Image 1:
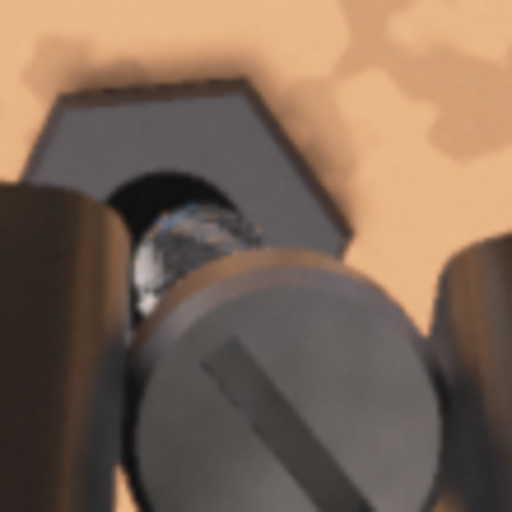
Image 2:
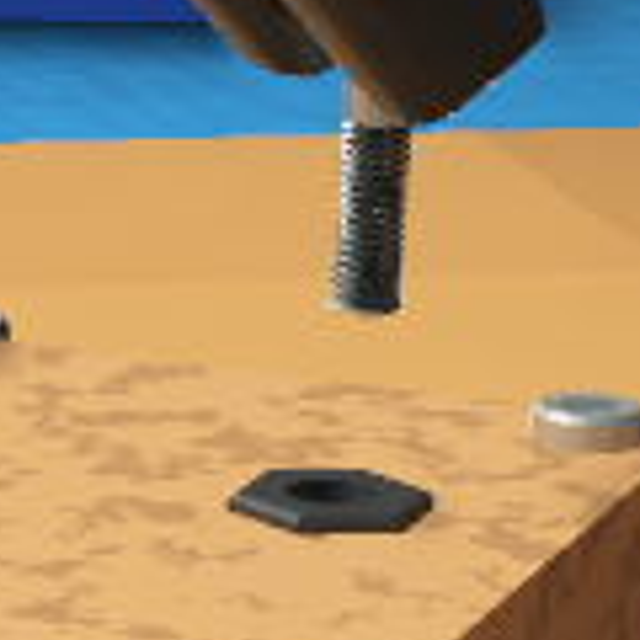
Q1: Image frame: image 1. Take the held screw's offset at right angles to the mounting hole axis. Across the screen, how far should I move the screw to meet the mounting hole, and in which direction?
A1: 0.7 mm to the left
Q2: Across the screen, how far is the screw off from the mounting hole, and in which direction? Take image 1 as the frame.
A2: 0.7 mm to the right
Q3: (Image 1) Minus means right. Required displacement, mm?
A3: 0.7 mm
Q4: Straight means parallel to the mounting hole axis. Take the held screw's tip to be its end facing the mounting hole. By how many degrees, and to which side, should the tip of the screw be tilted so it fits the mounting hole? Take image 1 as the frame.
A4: 3° to the right
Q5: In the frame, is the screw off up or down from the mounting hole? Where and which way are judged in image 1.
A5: up
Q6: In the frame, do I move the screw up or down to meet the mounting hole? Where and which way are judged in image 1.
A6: down
